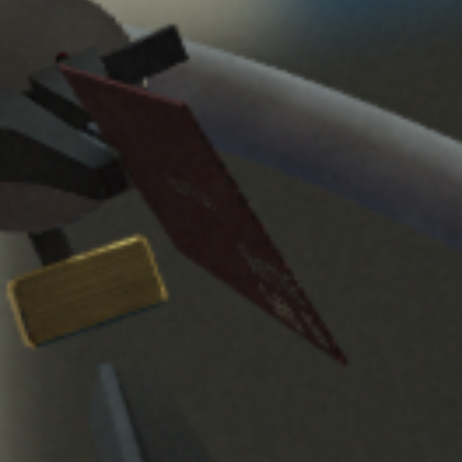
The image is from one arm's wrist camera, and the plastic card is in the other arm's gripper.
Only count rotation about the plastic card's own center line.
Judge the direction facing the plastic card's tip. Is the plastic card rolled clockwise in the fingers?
No
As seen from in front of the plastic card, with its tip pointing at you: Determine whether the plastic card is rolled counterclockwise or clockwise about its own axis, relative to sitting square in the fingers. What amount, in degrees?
Counterclockwise, 11°
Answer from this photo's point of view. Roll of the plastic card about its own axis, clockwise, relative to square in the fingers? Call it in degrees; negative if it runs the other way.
-11
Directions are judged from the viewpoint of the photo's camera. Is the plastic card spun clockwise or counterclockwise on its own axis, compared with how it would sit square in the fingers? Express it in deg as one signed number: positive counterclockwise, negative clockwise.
11
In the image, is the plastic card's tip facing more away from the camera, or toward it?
Toward
